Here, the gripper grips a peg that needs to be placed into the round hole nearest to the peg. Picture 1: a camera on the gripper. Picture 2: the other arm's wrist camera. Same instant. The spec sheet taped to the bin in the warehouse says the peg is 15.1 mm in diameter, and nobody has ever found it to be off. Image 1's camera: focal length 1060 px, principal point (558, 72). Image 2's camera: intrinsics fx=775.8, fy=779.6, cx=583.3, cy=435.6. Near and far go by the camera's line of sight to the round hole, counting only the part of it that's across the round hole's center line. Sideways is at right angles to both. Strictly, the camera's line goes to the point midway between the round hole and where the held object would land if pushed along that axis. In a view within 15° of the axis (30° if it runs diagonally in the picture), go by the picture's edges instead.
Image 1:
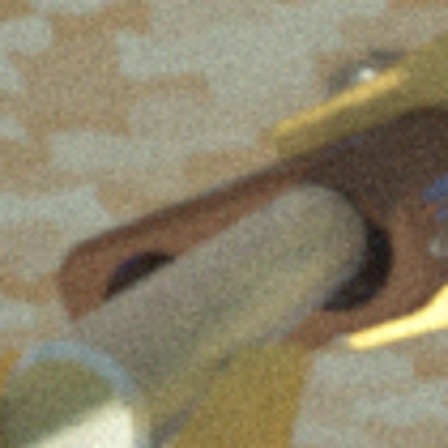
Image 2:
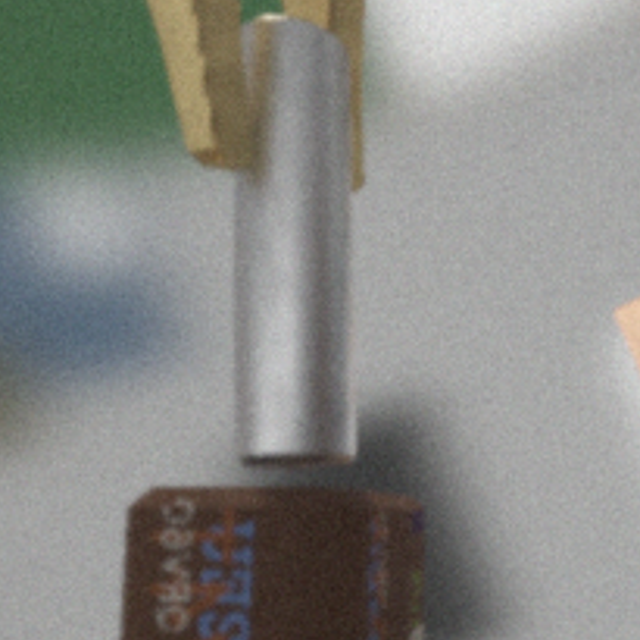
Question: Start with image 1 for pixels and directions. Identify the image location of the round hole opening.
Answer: (333, 251)
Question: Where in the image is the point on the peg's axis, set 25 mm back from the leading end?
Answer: (237, 295)
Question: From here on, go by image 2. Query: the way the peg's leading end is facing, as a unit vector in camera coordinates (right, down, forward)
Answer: [0.04, 0.99, -0.09]
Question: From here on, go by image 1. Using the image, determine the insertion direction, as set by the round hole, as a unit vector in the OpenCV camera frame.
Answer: [0.20, -0.11, 0.97]
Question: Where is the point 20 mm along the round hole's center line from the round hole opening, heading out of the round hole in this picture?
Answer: (271, 293)
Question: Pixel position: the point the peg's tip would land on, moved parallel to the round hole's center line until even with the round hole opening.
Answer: (327, 228)
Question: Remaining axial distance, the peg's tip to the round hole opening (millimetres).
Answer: 3 mm
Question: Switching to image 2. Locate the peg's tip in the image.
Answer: (296, 465)
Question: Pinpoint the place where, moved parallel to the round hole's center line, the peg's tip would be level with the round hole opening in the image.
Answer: (296, 489)
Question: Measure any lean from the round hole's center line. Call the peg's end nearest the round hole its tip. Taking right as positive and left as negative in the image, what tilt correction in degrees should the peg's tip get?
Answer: -2°
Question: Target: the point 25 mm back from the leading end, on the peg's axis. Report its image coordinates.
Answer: (295, 279)
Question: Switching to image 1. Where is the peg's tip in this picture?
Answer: (318, 234)
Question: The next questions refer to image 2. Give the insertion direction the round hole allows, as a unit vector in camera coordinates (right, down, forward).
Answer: [0.00, 1.00, -0.10]
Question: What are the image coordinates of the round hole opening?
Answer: (270, 489)
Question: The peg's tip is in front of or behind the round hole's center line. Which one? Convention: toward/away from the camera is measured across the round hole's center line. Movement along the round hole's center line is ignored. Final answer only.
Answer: In front
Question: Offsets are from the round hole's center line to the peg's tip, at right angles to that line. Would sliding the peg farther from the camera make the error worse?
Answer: No
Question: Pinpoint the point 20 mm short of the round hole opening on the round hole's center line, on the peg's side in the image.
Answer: (276, 340)
